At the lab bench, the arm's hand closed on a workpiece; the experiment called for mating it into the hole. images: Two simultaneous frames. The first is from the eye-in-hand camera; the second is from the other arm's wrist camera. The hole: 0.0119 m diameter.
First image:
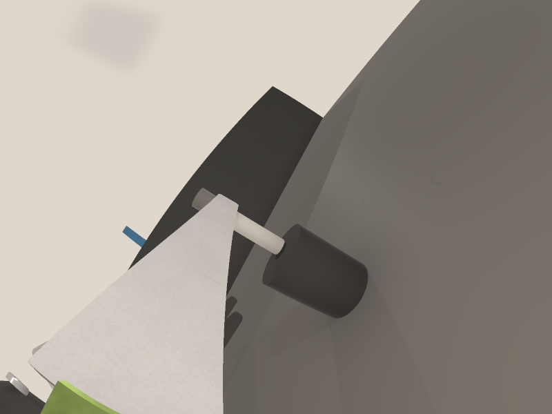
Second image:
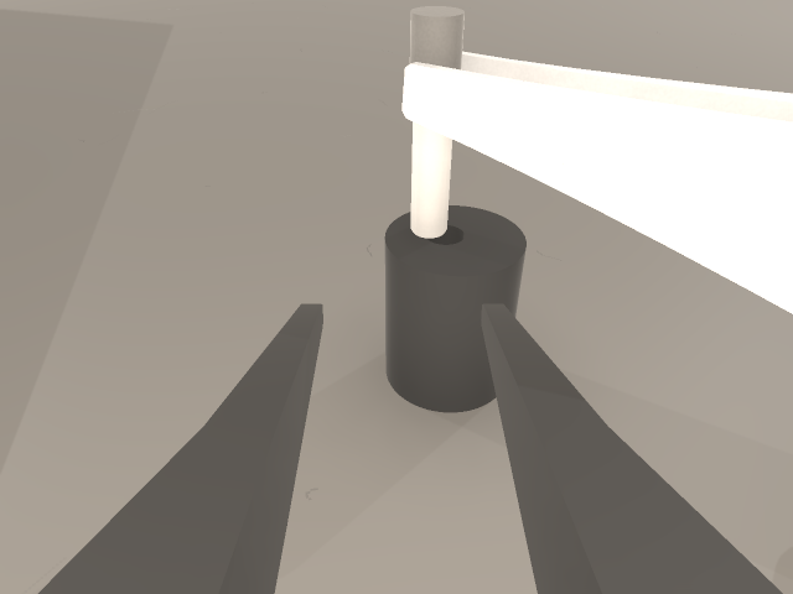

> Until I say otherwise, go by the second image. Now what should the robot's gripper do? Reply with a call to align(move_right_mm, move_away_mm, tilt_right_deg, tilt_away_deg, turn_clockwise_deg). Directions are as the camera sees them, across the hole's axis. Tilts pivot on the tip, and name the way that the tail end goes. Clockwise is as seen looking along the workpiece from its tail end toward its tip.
align(4.8, -2.1, 0, 0, 0)
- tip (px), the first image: (280, 247)
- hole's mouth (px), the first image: (280, 251)
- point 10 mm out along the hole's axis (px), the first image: (266, 243)
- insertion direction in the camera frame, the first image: [0.84, 0.52, 0.12]
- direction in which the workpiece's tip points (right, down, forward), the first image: [0.84, 0.52, 0.12]
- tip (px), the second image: (428, 230)
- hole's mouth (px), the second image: (444, 234)
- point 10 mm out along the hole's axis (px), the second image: (446, 204)
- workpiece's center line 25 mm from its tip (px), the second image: (431, 150)
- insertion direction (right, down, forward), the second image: [-0.01, 0.81, 0.58]
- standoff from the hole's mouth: 0.1 mm
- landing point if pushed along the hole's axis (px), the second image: (428, 230)
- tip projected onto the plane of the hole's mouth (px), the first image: (280, 247)
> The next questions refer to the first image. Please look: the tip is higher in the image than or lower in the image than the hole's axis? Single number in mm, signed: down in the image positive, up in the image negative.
-1.9
